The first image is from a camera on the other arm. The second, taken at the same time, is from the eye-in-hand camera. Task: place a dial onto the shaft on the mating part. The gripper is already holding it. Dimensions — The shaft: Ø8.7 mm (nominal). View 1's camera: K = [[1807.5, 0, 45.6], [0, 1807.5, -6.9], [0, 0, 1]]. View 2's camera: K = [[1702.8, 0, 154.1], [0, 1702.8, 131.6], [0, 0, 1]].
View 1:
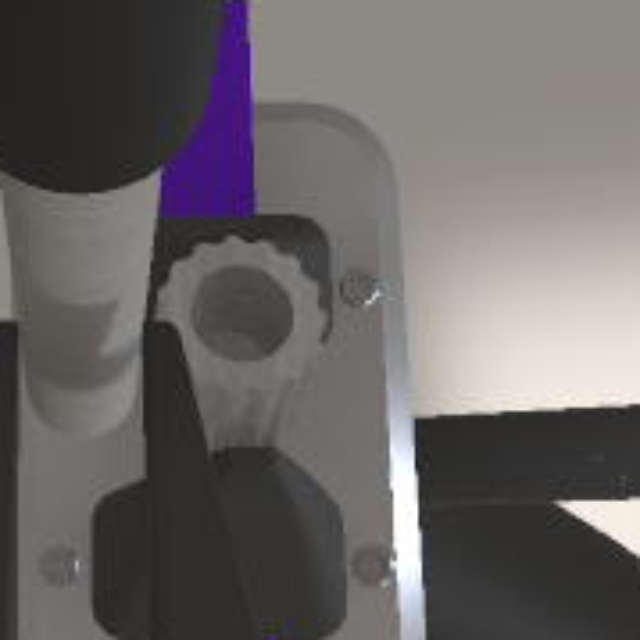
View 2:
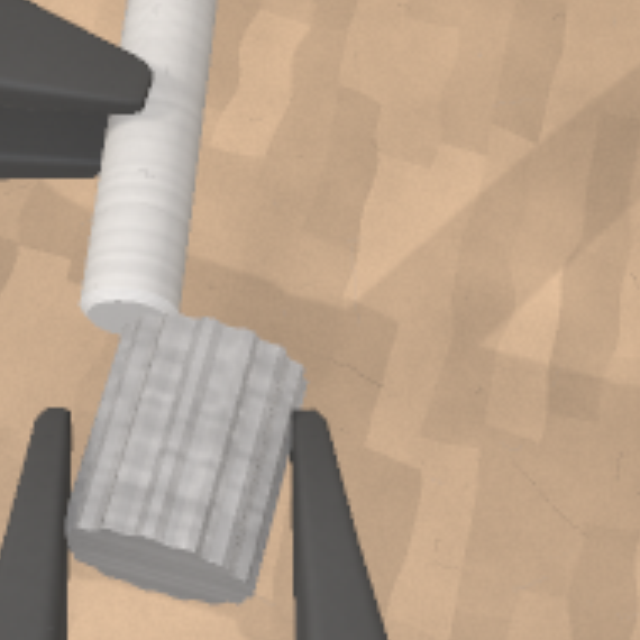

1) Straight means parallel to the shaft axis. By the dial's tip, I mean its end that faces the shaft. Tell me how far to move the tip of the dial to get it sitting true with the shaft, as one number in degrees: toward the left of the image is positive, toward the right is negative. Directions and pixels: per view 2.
9°
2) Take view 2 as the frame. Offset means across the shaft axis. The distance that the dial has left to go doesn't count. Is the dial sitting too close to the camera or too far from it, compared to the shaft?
Too close
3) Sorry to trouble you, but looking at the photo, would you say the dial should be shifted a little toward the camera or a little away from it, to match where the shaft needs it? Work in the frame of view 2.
away
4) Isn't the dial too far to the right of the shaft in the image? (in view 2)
Yes
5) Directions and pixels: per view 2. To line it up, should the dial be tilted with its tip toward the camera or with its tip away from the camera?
Tilt it 2° with its tip away from the camera.
